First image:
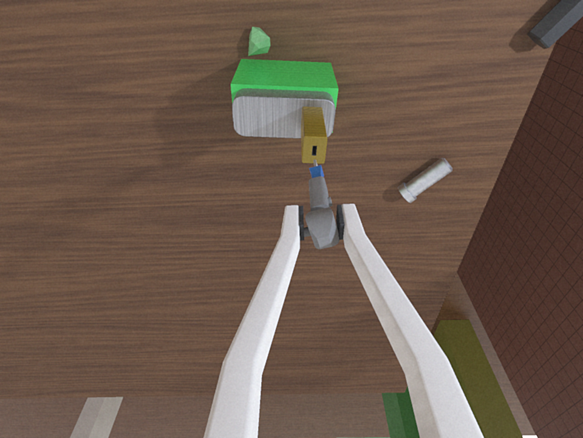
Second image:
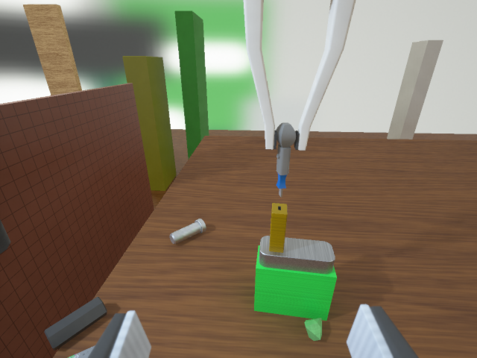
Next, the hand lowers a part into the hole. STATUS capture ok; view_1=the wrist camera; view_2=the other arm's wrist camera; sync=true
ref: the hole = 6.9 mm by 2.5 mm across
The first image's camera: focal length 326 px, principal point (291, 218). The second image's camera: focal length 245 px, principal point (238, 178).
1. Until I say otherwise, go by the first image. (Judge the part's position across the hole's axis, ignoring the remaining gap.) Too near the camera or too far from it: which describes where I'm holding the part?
Too far from it.
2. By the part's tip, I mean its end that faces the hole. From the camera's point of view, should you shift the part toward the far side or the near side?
The near side
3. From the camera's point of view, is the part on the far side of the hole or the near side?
The far side
